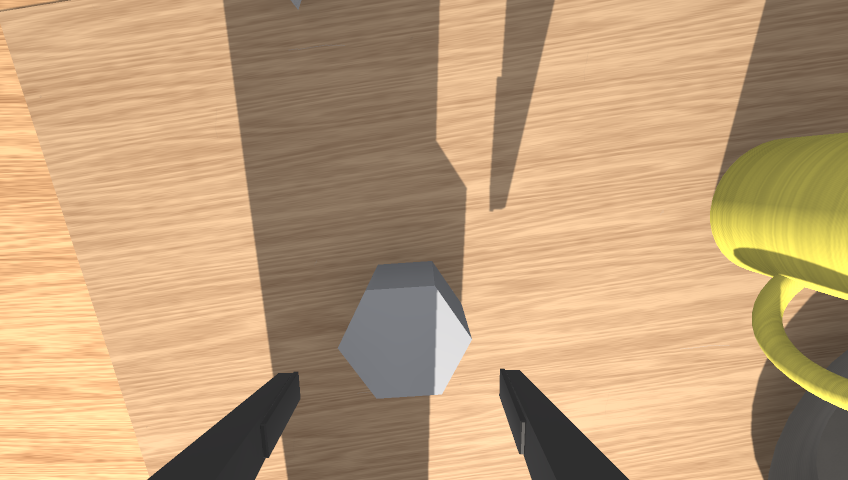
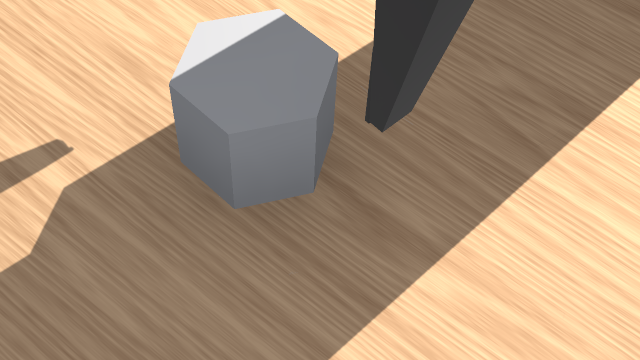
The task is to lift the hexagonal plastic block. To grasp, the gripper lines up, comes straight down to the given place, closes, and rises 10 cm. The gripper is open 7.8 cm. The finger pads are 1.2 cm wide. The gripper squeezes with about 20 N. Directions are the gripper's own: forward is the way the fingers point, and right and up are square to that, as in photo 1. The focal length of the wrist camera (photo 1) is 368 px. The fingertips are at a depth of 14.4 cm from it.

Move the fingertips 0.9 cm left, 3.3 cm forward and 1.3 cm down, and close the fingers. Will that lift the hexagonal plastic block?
No

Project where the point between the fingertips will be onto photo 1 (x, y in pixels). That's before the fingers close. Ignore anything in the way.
(384, 369)

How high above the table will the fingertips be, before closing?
1.4 cm

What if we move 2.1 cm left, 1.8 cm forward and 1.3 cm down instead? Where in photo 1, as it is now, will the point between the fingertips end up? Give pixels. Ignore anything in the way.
(355, 388)

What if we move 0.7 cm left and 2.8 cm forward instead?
(389, 349)

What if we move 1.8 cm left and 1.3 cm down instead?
(355, 413)

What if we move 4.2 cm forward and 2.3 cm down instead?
(405, 378)

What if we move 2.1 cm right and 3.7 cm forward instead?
(447, 340)

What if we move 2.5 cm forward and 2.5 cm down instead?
(405, 401)

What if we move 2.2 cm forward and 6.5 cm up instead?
(399, 210)
